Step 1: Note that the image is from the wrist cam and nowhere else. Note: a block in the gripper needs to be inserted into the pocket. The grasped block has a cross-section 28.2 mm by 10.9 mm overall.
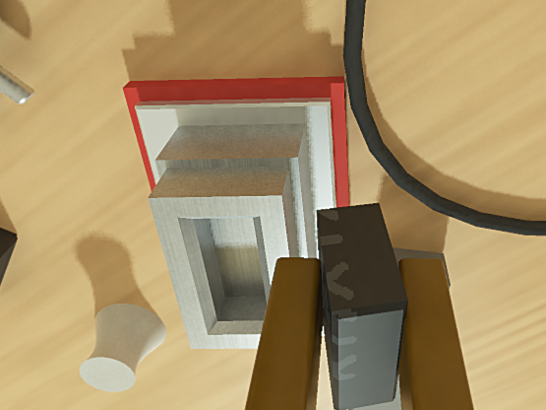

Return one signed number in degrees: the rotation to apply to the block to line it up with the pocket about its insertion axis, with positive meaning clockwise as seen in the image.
-1.9
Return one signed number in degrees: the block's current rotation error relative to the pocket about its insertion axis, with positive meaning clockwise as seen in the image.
1.9
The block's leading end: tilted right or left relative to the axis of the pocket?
left
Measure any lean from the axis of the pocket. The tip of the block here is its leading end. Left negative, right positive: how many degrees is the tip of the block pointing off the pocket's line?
-11.6°
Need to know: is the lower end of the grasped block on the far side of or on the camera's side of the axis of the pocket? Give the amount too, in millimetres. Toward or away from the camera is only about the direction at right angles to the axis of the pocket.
camera's side, 14.8 mm
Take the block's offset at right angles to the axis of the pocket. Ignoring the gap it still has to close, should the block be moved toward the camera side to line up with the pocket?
No
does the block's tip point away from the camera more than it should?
no
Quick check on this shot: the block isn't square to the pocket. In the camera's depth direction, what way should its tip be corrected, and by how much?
Away from the camera, 5.2°
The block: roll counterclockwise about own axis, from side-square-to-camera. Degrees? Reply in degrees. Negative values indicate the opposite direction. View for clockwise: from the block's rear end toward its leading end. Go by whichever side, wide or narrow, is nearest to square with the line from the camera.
-7.6
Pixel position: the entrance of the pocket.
(231,280)
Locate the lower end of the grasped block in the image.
(346,256)
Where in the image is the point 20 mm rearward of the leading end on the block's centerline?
(366,358)
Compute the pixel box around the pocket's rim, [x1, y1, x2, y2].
[190, 224, 268, 328]
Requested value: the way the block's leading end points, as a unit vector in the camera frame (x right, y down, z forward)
[-0.18, -0.58, 0.80]
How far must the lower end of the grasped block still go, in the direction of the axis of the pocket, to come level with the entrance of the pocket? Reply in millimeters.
3.9 mm
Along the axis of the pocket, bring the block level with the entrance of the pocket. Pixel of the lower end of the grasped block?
(347,242)
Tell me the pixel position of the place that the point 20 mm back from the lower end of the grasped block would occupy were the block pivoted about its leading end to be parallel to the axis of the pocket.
(343,350)
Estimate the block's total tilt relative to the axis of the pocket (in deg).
12.7°
